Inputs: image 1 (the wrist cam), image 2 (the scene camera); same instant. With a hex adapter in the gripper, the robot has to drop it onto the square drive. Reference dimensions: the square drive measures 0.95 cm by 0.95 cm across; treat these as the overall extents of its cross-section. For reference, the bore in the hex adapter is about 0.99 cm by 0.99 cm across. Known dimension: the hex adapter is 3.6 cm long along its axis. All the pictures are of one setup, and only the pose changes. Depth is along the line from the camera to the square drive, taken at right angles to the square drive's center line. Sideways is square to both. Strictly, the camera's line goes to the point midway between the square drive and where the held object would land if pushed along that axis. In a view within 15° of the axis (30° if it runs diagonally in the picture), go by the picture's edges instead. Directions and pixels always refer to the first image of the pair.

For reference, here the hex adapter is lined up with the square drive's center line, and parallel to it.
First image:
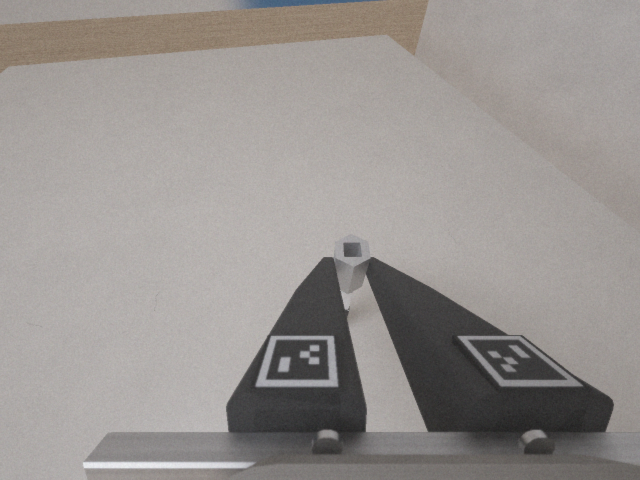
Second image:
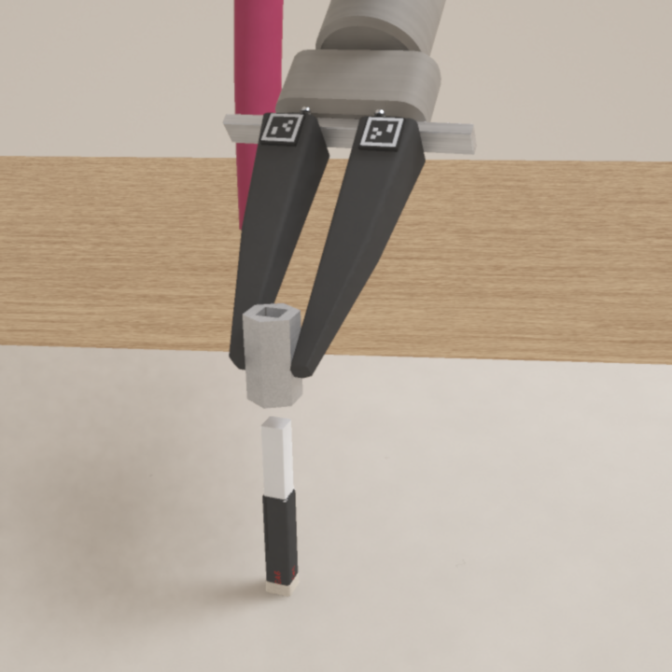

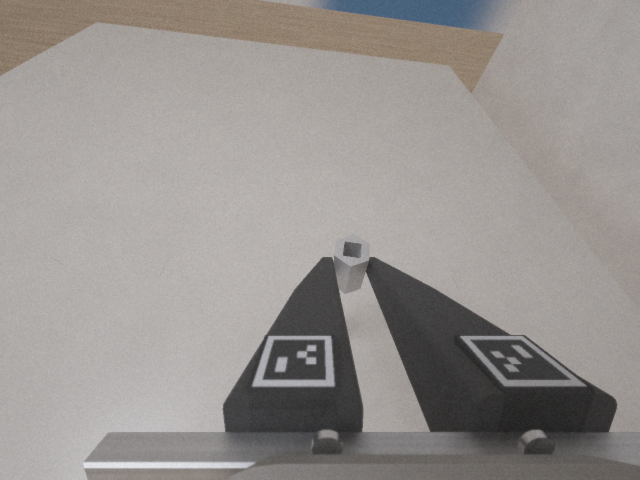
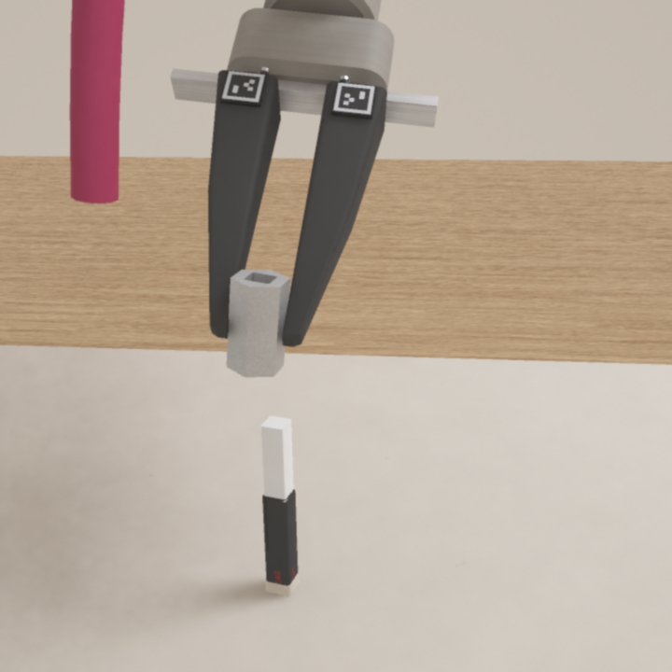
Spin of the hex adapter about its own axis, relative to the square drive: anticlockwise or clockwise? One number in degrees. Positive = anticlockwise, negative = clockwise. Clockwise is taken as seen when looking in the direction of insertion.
4
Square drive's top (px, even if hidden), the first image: [332, 305]

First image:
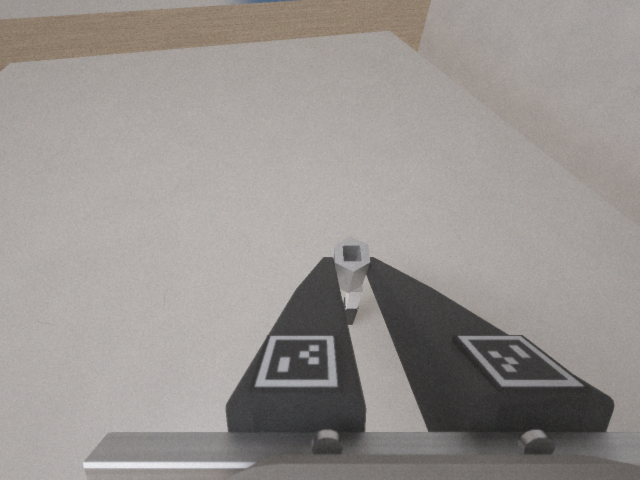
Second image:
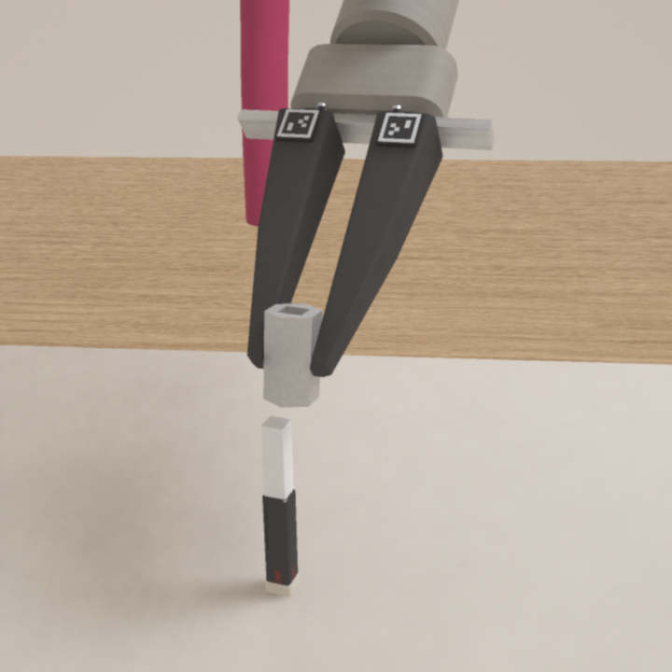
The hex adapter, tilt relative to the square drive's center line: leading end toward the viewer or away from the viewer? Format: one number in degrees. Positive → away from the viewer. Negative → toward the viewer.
5
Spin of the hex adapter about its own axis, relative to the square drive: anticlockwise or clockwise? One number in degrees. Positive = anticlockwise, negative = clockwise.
0
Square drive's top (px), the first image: [355, 285]

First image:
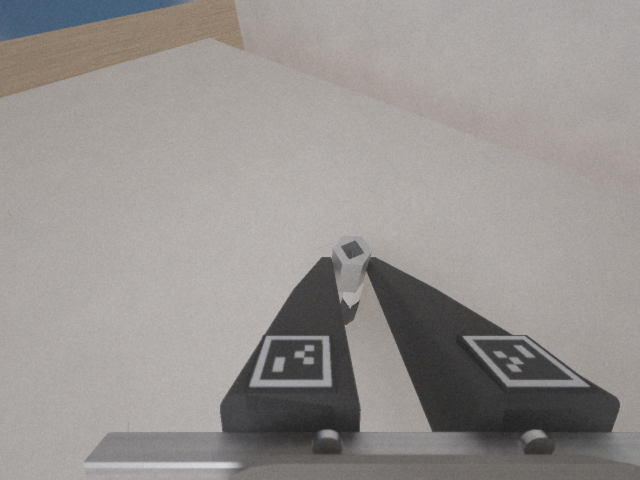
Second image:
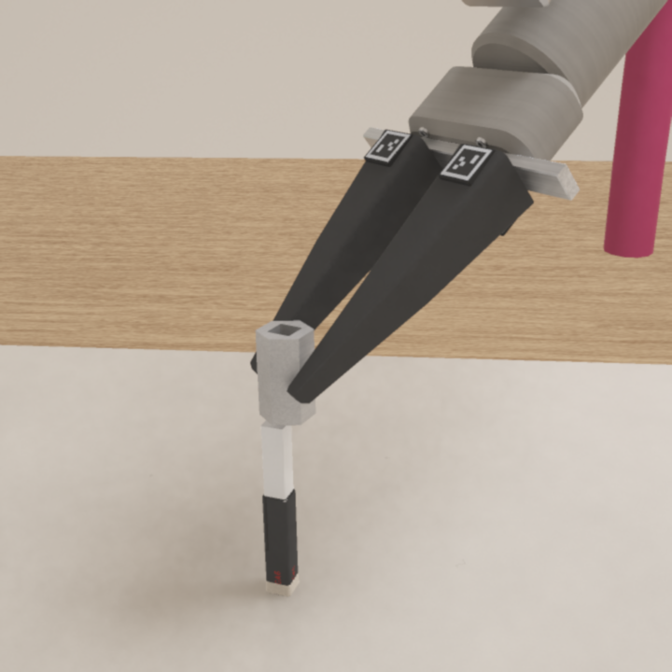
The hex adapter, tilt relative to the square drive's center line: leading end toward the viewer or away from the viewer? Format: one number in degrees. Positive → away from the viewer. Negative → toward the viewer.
0
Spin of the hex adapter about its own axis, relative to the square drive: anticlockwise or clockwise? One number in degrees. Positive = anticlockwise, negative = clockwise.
-9
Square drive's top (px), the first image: [355, 281]
